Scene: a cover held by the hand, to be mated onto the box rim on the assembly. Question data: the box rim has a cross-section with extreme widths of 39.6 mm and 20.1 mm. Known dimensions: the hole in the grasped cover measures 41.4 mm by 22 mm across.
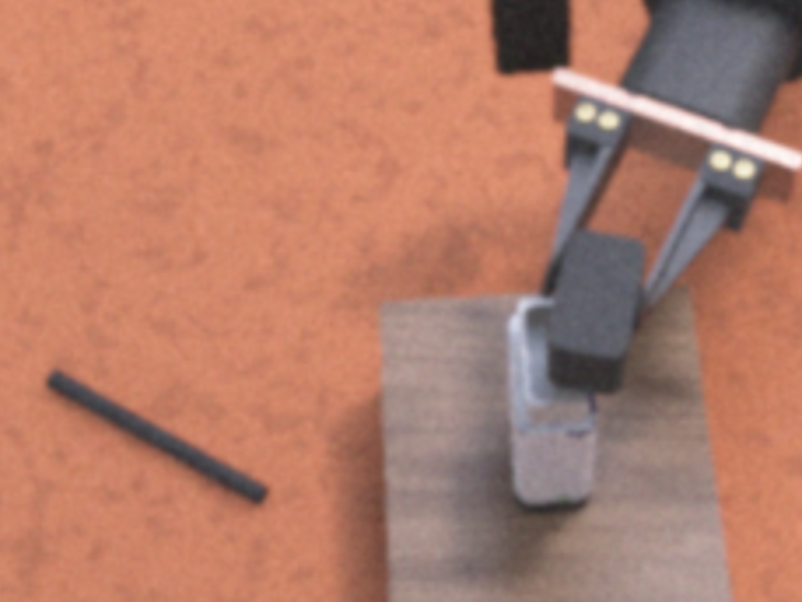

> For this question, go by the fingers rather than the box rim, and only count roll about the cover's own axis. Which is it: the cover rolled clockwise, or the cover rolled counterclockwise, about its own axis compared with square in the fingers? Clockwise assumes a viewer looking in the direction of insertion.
counterclockwise
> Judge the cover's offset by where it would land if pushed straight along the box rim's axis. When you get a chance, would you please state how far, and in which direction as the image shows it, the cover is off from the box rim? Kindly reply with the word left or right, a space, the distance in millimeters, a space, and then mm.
right 12.9 mm
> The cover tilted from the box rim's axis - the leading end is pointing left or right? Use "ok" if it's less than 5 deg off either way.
ok
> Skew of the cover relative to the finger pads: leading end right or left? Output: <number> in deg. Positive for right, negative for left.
+1
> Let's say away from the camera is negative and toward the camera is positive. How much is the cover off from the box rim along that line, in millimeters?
-6.5 mm
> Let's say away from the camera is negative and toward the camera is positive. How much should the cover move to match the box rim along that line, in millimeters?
+6.5 mm
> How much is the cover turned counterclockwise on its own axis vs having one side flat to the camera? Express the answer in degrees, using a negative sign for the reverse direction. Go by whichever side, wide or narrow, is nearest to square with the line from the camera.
-7
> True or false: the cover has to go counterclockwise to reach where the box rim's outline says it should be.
True.
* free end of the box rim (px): (553, 350)
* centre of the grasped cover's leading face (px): (594, 332)
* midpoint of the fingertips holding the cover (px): (588, 310)
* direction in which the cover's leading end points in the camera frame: [0.01, 0.51, 0.86]
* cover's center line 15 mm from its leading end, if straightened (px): (596, 309)
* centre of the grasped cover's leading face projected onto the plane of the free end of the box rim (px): (594, 335)
